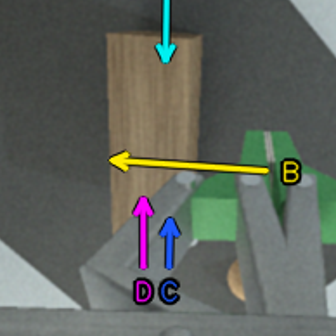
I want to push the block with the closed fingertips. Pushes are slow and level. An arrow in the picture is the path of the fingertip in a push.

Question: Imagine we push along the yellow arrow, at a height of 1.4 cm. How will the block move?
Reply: It slides, and turns clockwise by about 60° (seen from above).
